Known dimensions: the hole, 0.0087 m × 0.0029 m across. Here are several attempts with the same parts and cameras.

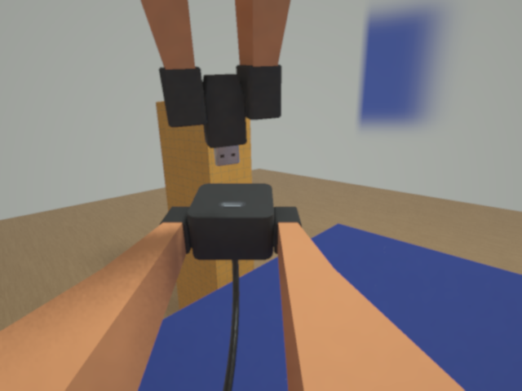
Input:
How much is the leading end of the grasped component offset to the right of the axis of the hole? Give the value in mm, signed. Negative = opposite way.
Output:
-0.8

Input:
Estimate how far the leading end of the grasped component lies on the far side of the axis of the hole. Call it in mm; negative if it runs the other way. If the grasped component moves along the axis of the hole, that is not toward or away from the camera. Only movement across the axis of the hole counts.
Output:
-9.5

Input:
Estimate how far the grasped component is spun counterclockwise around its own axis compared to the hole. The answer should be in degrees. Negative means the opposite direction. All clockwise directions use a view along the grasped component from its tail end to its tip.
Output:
+19

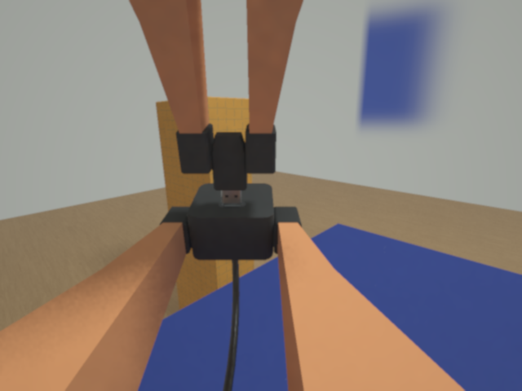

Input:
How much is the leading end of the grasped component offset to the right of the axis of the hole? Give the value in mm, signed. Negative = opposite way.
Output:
0.0

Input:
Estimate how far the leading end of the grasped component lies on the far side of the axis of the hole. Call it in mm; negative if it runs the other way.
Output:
0.0

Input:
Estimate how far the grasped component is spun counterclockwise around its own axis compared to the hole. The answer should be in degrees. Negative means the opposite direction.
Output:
0

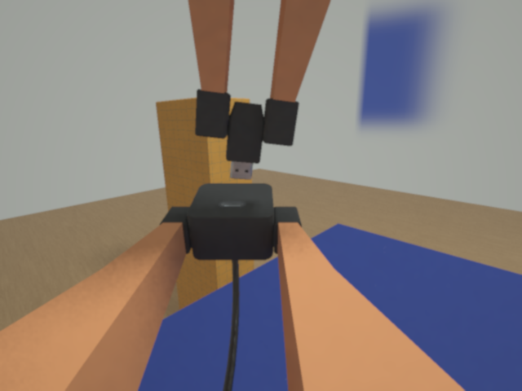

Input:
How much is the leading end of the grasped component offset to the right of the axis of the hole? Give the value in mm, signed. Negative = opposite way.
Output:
+3.8

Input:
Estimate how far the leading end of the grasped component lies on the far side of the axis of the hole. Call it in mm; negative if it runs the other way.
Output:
-0.6

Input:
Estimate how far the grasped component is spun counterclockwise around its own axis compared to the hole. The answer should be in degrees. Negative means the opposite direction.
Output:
+8

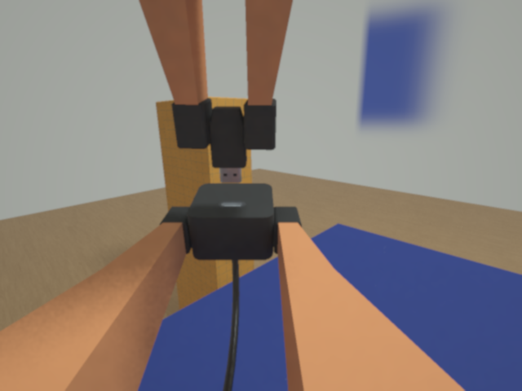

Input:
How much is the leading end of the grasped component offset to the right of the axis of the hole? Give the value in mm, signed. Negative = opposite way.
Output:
0.0

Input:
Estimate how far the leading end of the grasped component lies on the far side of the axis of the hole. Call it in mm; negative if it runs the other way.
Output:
+0.2

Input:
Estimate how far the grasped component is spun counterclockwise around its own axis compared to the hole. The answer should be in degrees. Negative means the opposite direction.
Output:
0

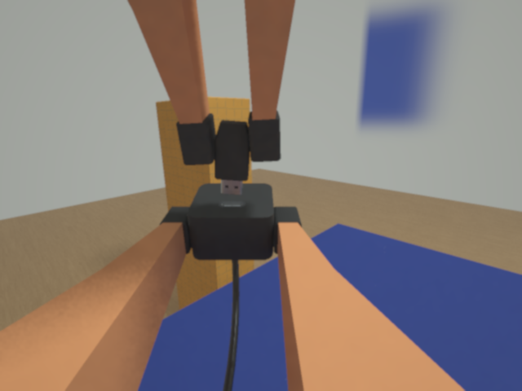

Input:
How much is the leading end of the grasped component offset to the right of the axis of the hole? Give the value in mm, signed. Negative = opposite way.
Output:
0.0

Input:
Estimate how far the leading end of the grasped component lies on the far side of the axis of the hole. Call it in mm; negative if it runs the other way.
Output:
-0.2

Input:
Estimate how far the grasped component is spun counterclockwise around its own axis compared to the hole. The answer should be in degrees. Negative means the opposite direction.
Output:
0

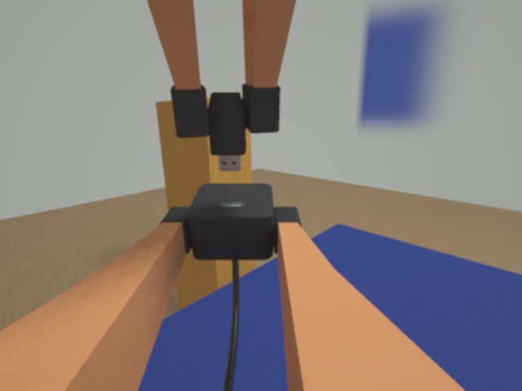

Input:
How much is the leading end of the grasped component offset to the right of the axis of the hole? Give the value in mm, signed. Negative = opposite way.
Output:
-0.1

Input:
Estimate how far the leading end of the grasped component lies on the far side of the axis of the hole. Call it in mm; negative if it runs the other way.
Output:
+0.1

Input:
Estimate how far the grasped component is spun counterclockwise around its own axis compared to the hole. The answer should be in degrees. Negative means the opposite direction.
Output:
0
